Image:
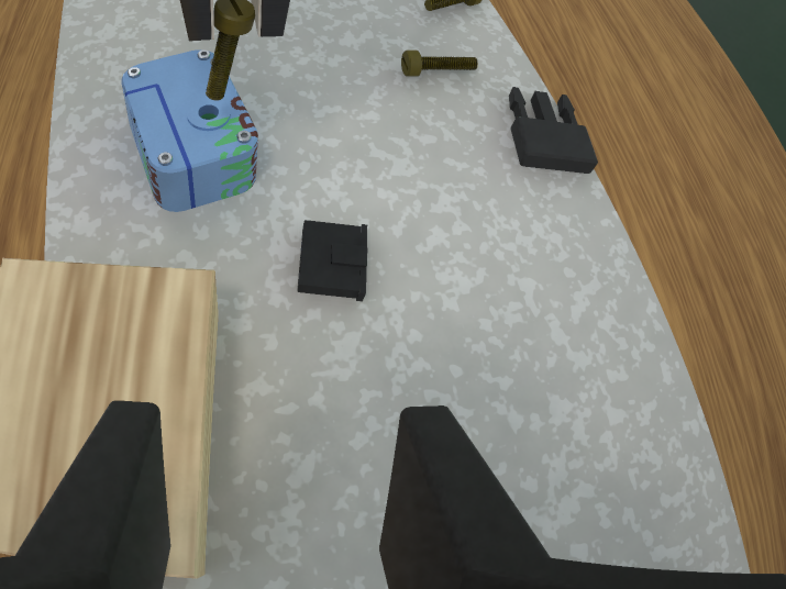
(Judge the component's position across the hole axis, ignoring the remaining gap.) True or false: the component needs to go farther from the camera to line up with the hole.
True
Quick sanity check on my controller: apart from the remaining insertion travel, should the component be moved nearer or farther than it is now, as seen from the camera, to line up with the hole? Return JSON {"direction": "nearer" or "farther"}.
{"direction": "farther"}
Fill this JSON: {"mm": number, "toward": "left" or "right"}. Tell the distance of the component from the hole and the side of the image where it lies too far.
{"mm": 2, "toward": "right"}
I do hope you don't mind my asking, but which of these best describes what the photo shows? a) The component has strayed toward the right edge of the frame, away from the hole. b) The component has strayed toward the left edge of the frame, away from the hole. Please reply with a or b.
a
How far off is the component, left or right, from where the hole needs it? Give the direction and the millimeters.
2 mm right
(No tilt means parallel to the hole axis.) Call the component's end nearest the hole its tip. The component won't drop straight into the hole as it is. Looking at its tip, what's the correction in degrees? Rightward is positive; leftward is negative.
+11°
